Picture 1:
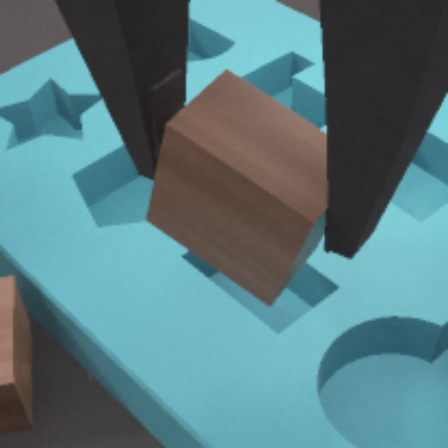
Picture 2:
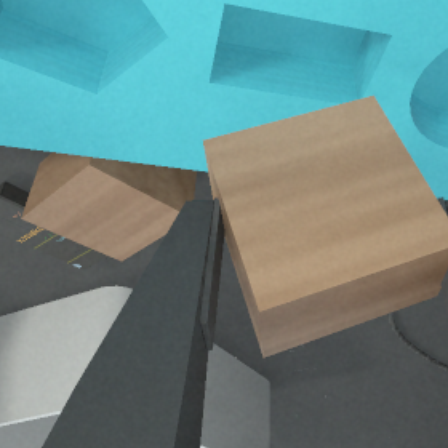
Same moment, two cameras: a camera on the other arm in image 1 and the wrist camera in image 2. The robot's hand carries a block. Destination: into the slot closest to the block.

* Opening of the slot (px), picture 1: (259, 271)
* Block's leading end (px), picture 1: (232, 233)
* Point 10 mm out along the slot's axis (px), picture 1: (259, 242)
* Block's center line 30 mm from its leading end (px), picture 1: (263, 152)
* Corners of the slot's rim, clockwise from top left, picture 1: (180, 256), (242, 215), (340, 287), (278, 334)
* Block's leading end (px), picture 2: (290, 150)
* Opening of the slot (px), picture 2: (297, 59)
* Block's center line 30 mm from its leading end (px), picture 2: (350, 283)
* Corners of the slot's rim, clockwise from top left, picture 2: (224, 3), (392, 35), (358, 106), (209, 82)
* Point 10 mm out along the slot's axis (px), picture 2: (299, 92)
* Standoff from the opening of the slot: 18.5 mm
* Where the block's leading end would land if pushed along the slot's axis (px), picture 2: (288, 87)
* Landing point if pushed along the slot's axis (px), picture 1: (234, 288)
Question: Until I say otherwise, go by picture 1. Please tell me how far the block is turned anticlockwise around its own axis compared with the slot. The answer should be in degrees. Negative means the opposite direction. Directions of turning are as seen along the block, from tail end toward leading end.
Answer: 14
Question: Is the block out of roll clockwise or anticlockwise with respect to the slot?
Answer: Anticlockwise
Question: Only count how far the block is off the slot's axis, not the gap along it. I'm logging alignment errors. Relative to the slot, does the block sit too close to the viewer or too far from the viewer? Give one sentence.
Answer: It sits too close to the viewer.
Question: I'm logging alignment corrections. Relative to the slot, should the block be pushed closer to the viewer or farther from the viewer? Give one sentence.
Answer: It should be pushed farther from the viewer.
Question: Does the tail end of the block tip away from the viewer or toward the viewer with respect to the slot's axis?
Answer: Toward
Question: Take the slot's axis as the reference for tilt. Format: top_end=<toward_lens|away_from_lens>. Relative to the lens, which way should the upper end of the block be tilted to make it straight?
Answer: top_end=away_from_lens
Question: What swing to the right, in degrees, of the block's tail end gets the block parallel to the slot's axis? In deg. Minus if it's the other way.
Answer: -13
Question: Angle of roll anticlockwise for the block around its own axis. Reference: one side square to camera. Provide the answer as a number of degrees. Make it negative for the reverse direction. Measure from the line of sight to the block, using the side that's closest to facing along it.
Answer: -17
